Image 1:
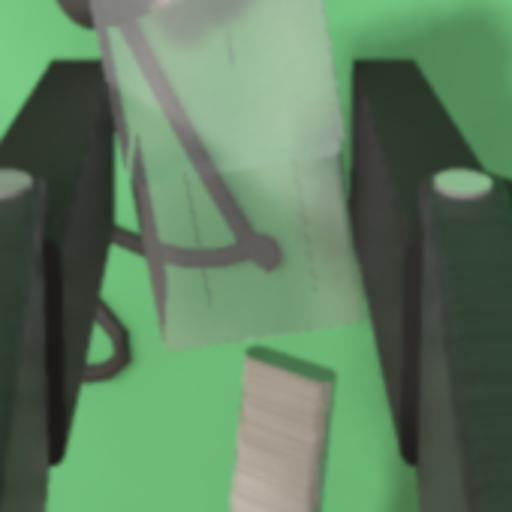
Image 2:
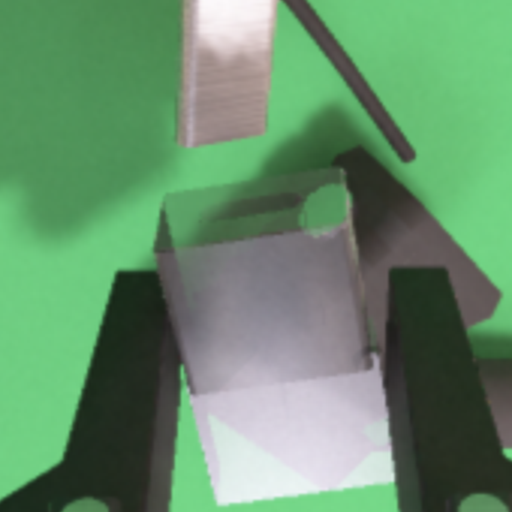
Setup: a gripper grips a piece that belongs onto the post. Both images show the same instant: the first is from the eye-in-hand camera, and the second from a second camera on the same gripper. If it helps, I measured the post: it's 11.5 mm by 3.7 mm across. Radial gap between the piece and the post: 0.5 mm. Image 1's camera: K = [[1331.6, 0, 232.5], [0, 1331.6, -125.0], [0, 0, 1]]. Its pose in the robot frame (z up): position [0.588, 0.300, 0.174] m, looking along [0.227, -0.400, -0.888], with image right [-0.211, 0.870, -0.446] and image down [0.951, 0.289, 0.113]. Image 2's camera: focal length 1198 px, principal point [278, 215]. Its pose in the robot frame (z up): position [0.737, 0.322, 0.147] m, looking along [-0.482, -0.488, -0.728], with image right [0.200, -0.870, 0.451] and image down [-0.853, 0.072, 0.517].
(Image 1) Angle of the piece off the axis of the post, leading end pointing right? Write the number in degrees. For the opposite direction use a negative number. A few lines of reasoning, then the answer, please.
Leading end at [263, 300]
30 mm back along its center line: [220, 62]
If it were straight, that would be at [289, 51]
The difference has a component of 65.7 px left
At about 9.02 px/mm, that's 65.7 / 9.02 = 7.3 mm
Its tail end leans asin(7.3 / 30) = 14° that way, so its leading end points right
Answer: 14
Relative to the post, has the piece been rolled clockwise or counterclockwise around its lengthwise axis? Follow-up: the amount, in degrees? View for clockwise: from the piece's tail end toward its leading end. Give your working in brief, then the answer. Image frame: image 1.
Across its leading end, its midline runs from [166, 315] to [361, 285]
Matched to the post, that would run from [178, 288] to [355, 313]
So it's rolled about 27° counterclockwise
Answer: counterclockwise, 27 degrees
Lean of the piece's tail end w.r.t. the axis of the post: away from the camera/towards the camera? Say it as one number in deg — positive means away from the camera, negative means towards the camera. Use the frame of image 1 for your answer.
-7
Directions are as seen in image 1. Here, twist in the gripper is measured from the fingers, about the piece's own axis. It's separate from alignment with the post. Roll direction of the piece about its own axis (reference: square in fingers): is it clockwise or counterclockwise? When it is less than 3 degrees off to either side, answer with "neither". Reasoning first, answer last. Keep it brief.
Across its leading end, its midline runs from [166, 315] to [361, 285]
Square in the fingers, that would run from [166, 314] to [361, 286]
So it's rolled about 0°
Answer: neither
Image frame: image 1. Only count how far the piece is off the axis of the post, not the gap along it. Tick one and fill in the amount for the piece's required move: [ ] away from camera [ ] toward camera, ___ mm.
Away from camera, 2.1 mm
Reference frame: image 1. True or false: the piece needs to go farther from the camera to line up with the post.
True
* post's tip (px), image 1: [290, 363]
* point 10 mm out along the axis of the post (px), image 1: [299, 285]
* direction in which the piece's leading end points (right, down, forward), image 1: [0.16, 0.95, 0.26]
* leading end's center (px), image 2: [250, 206]
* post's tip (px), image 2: [221, 134]
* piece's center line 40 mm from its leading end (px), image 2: [305, 466]
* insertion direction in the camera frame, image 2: [0.08, -0.84, -0.54]
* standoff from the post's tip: 8.6 mm
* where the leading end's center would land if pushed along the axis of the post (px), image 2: [255, 143]
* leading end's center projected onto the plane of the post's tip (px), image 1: [256, 368]
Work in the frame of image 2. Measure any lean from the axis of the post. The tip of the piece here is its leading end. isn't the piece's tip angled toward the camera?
no
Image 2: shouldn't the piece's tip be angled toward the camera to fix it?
yes
